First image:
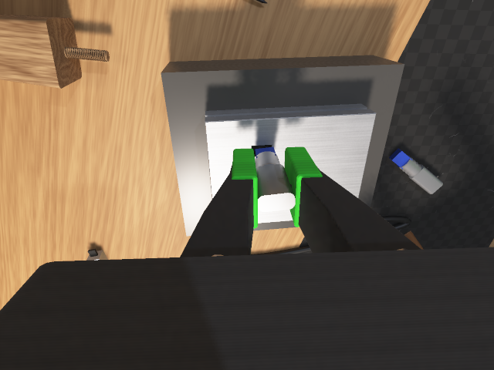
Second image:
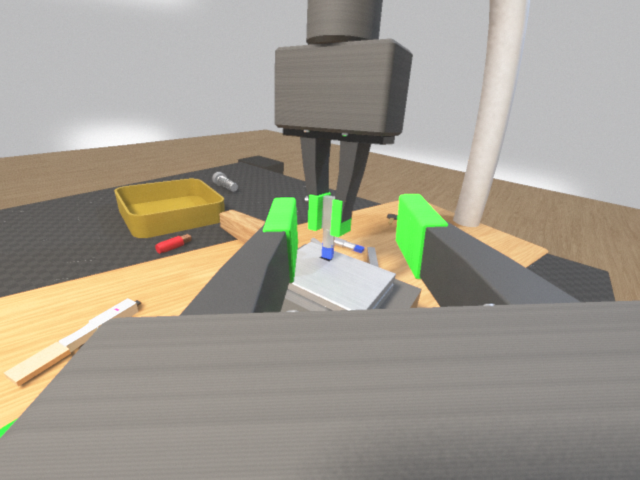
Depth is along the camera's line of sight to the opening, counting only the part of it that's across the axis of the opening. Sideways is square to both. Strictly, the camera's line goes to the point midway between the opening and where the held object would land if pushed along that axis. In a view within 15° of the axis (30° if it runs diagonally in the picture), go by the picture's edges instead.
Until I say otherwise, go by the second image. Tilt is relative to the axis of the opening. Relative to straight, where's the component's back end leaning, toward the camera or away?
It's leaning away from the camera.

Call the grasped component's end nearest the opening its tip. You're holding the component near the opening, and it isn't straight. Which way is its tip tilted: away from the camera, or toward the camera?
toward

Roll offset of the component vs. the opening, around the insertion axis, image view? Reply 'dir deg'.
ccw 5.5

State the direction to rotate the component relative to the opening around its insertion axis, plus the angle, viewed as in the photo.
clockwise, 5.5°

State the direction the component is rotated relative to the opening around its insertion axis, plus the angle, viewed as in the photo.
counterclockwise, 5.5°

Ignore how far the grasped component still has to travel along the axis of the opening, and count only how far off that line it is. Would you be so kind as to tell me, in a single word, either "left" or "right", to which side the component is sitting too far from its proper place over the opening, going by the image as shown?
right

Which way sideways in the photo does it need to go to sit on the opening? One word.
left

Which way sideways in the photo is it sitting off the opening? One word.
right

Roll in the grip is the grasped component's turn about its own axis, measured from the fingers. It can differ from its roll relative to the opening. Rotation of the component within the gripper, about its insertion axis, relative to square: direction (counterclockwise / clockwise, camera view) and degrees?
counterclockwise, 5.5°

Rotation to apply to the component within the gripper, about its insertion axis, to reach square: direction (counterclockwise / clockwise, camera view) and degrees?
clockwise, 5.5°

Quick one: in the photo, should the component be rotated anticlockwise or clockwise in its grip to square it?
It should be rotated clockwise in its grip.

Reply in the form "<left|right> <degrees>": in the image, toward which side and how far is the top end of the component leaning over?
left 1.5

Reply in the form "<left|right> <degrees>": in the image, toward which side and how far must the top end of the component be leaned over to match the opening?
right 1.5
